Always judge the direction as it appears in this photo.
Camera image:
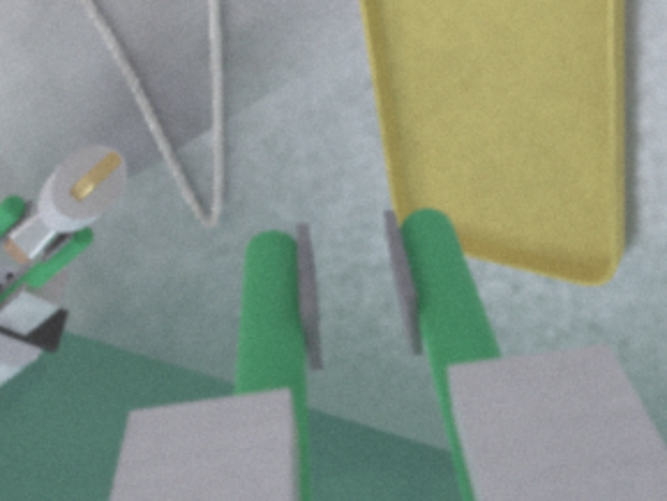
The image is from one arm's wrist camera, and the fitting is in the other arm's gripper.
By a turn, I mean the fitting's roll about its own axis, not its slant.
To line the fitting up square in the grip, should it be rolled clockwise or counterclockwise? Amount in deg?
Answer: 25 degrees counterclockwise

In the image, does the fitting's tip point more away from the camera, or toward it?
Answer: Toward
